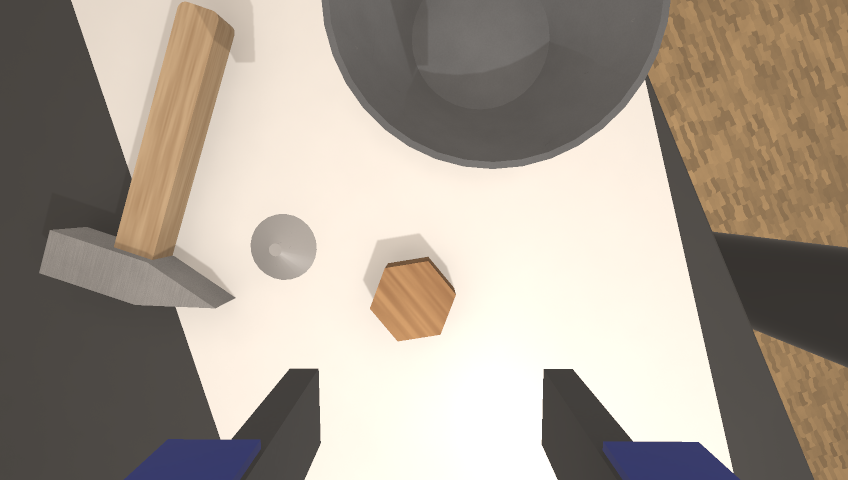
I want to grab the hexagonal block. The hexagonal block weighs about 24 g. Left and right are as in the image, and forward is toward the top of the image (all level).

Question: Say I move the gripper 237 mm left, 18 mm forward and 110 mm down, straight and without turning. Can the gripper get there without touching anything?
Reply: Yes

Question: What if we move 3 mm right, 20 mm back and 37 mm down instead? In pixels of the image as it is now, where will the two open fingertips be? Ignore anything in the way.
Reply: [352, 410] and [522, 410]
